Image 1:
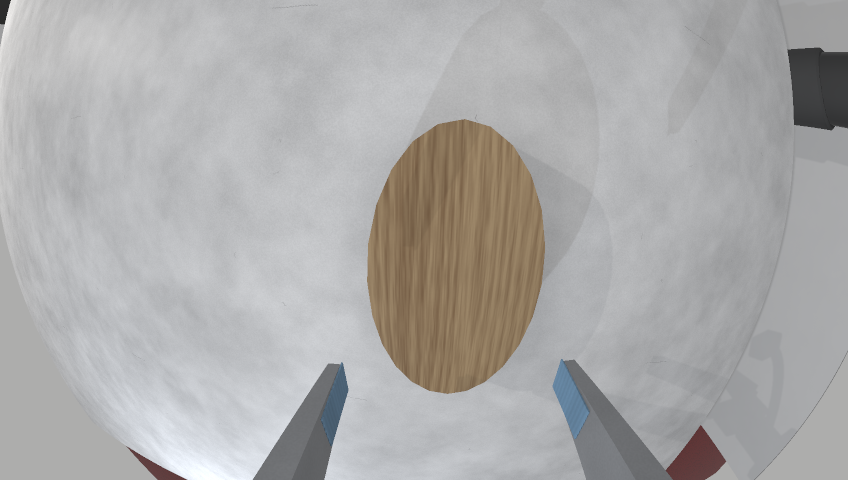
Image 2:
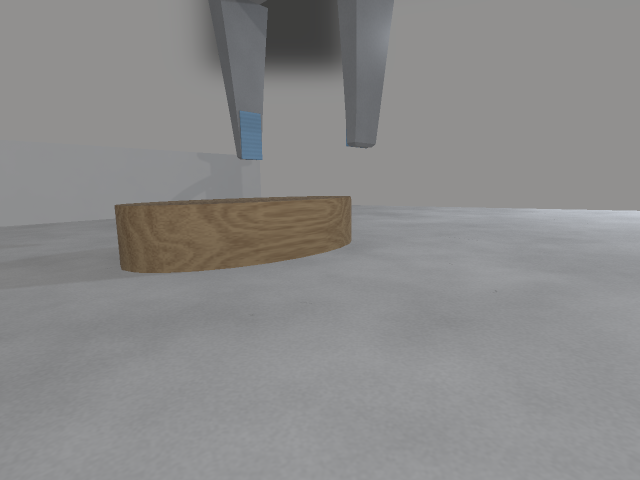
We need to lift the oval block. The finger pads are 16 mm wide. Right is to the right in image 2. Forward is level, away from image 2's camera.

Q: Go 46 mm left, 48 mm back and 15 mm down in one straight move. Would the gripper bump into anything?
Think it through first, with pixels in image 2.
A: Path of the gripper's tip: (297, 154) to (190, 180)
Height above the table: 52 mm to 37 mm
Nothing is in the way.
Answer: No
